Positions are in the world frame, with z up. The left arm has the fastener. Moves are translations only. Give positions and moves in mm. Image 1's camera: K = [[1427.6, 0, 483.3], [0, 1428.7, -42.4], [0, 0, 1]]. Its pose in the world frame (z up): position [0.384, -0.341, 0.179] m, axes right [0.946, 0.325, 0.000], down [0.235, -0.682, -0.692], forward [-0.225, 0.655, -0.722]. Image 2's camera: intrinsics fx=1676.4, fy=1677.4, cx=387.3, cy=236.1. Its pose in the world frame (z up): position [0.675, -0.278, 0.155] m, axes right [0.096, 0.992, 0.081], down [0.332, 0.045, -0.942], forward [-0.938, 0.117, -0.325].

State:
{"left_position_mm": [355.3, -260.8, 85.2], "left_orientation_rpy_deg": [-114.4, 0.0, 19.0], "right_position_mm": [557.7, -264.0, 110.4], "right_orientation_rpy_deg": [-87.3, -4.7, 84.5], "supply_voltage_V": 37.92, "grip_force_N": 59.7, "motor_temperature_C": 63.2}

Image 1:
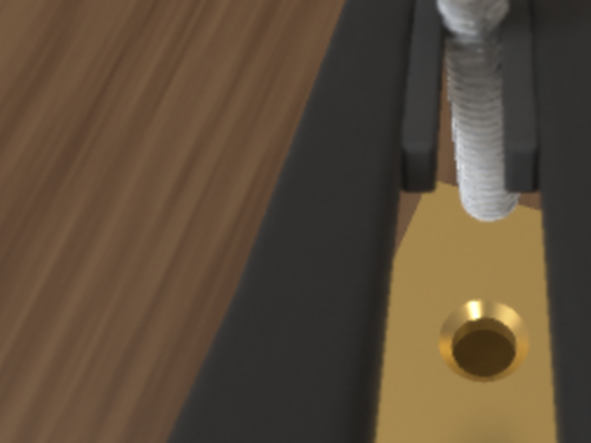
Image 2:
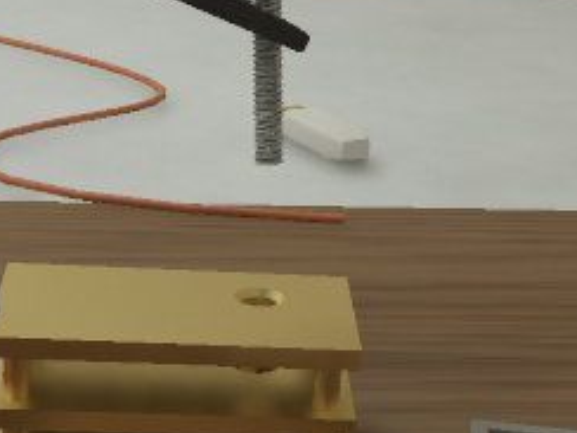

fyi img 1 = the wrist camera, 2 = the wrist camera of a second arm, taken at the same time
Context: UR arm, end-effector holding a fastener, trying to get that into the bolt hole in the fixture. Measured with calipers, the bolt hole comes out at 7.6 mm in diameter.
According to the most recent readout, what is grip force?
59.7 N

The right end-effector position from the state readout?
[557.7, -264.0, 110.4]

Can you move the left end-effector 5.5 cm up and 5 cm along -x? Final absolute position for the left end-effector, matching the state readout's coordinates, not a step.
[305.3, -260.8, 140.2]

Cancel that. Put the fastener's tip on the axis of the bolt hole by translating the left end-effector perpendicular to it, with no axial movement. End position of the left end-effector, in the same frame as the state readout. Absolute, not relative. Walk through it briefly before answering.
Now at [355.3, -260.8, 85.2]
Move by [-0.6, -0.2, 0.0]
x: 355.3 - 0.6 = 354.7
y: -260.8 - 0.2 = -261.0
z: 85.2 + 0.0 = 85.2
Final answer: [354.7, -261.0, 85.2]
